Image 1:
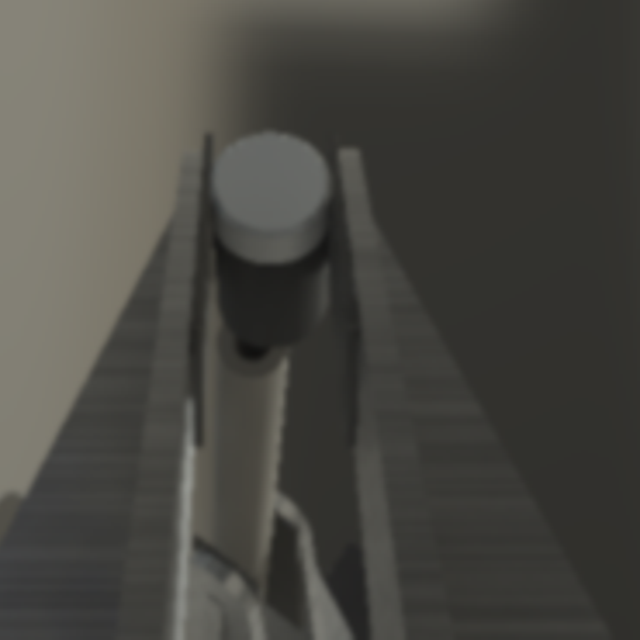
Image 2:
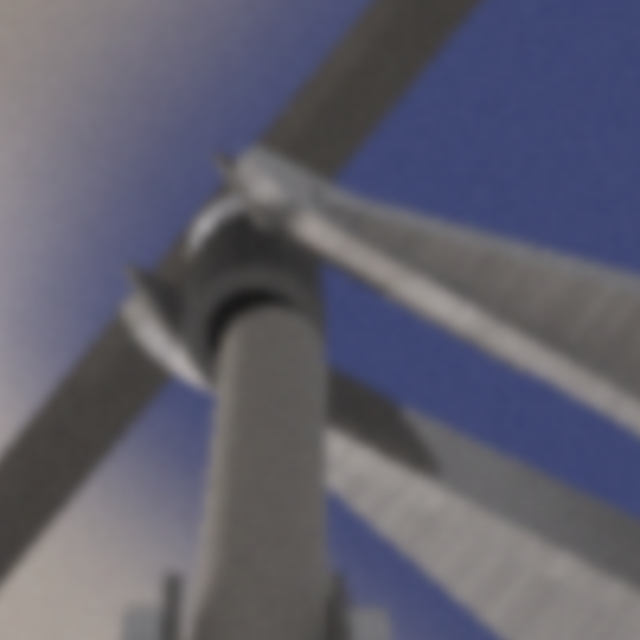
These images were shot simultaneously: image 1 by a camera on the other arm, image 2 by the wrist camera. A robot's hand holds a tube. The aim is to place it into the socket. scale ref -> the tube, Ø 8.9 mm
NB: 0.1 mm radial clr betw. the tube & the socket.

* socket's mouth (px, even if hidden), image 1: (271, 296)
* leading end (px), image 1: (252, 342)
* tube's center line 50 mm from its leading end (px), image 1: (244, 494)
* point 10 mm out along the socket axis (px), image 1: (272, 338)
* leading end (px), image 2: (273, 357)
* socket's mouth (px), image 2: (254, 335)
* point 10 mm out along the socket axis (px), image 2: (254, 374)
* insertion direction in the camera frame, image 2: [0.00, -0.22, 0.98]
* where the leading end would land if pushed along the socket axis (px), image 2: (273, 316)
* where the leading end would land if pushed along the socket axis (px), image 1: (251, 298)
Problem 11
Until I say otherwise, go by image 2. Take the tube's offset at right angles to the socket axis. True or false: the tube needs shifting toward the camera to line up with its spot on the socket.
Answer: False
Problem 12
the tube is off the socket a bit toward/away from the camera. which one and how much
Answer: toward, 1.8 mm
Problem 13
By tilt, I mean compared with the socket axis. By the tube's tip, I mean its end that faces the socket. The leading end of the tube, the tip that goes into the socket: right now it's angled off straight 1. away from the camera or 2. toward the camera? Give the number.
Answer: 1
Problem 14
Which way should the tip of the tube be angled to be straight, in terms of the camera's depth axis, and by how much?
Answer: Toward the camera, 3.5°
